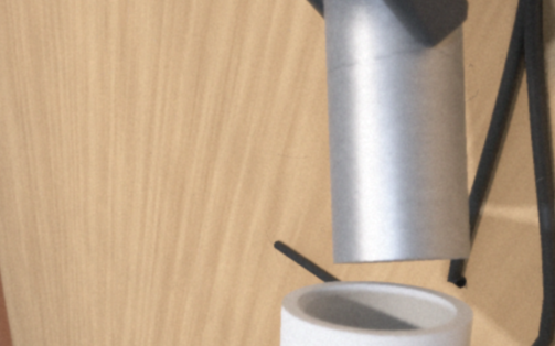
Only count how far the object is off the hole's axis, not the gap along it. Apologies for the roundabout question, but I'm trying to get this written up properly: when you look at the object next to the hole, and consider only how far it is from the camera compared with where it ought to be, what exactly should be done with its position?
Move it closer to the camera
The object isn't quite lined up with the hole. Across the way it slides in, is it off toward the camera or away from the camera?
away
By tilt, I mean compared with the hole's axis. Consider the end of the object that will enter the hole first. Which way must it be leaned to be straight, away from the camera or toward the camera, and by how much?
Away from the camera, 15°
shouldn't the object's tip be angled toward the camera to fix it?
no
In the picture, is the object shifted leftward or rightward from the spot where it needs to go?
It's shifted rightward.
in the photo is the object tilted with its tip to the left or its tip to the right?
right
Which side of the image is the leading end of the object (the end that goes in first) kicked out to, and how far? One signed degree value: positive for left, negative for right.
-6°
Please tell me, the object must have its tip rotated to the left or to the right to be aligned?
To the left.
